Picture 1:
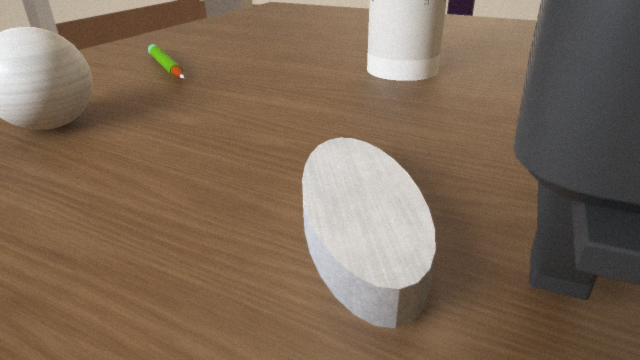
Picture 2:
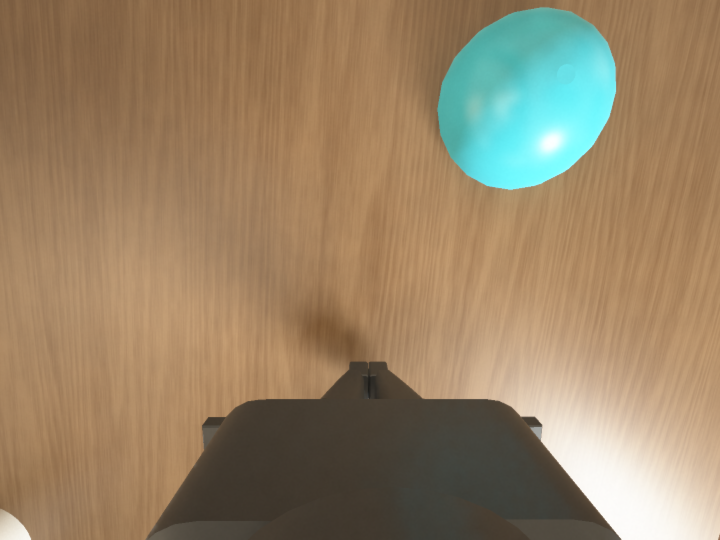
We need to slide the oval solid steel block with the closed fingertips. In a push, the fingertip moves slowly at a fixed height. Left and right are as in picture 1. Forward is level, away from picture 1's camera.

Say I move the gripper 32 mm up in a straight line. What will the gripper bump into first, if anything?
Nothing
